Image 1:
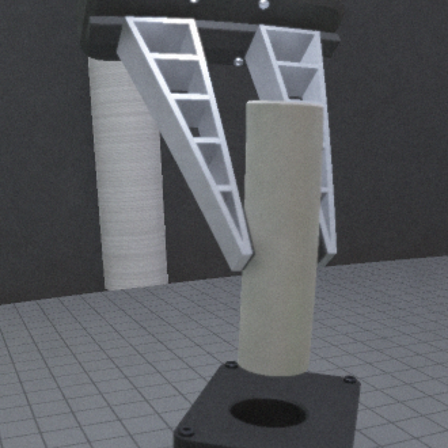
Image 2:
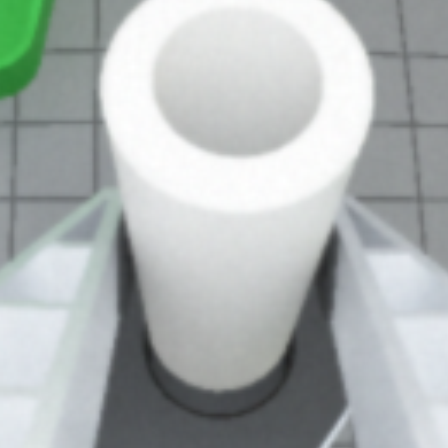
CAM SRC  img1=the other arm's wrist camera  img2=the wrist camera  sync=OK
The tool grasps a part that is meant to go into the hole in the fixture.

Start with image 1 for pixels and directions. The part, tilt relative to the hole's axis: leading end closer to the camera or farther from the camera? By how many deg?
0.0°
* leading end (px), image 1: [273, 363]
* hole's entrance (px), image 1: [268, 410]
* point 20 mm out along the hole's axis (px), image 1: [272, 366]
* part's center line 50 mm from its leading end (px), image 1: [280, 243]
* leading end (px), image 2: [219, 319]
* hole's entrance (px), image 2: [219, 342]
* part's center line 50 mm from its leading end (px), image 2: [226, 242]
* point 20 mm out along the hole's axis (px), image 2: [221, 320]
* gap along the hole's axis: 21.0 mm
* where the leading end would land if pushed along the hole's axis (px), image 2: [217, 342]
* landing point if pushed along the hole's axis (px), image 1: [269, 410]

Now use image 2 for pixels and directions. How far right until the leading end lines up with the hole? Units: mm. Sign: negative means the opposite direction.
0.4
